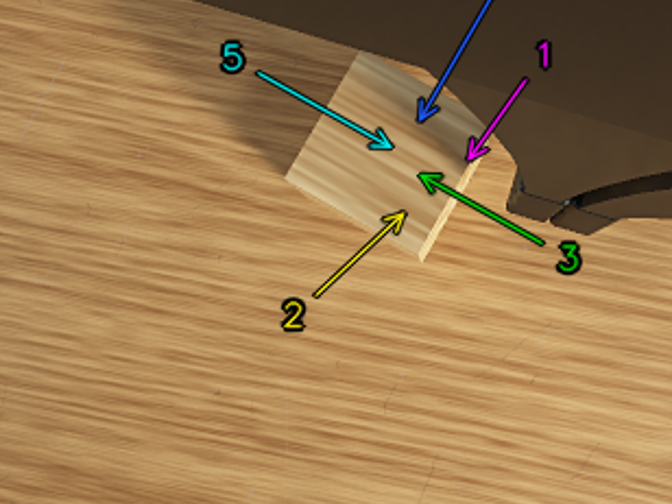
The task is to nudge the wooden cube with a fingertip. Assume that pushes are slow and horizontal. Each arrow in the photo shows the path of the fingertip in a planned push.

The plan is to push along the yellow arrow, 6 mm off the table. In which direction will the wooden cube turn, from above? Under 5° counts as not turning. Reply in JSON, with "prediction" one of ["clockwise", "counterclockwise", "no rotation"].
{"prediction": "counterclockwise"}
